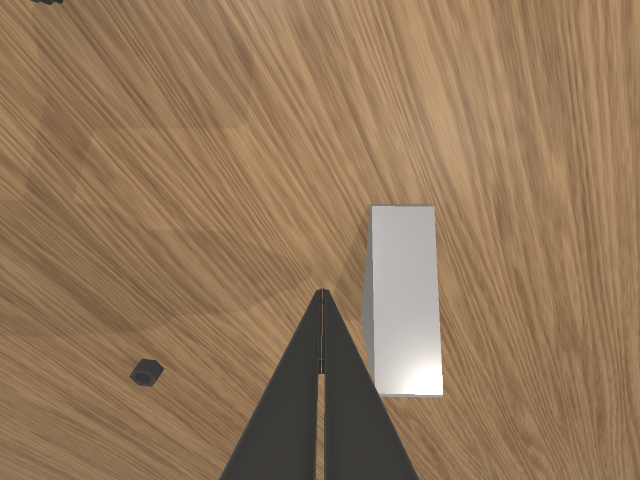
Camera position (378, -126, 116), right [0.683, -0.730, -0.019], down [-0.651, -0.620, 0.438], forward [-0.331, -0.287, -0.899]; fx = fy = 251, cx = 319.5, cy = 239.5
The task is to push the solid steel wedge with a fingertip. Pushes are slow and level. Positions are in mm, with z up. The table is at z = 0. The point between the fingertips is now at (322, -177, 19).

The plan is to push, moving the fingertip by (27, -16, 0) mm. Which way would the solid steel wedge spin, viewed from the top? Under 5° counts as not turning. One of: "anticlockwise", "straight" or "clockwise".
clockwise
